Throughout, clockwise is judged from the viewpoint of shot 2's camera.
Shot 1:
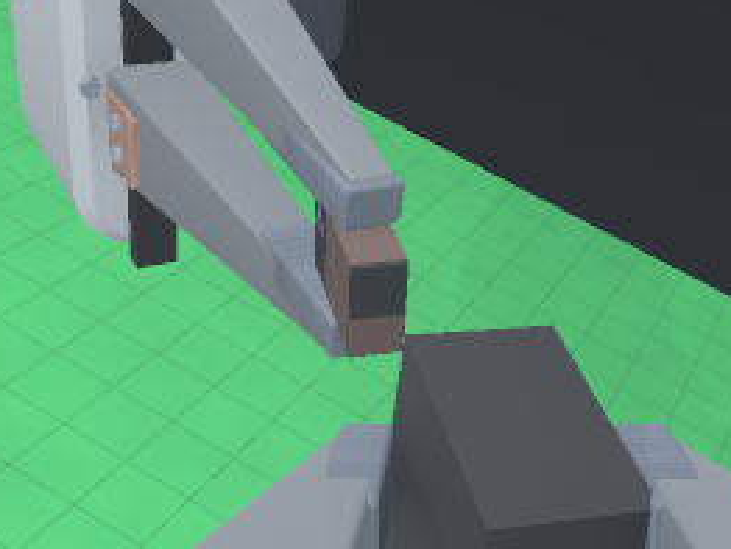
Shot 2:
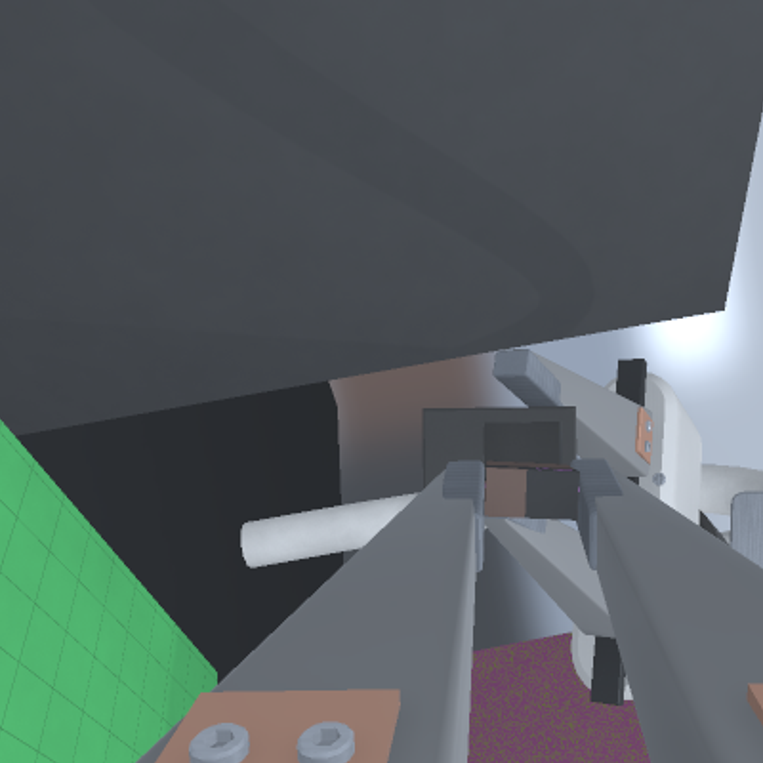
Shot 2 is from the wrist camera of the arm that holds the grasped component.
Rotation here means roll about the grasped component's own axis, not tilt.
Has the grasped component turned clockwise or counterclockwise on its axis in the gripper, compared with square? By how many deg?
clockwise, 4 degrees
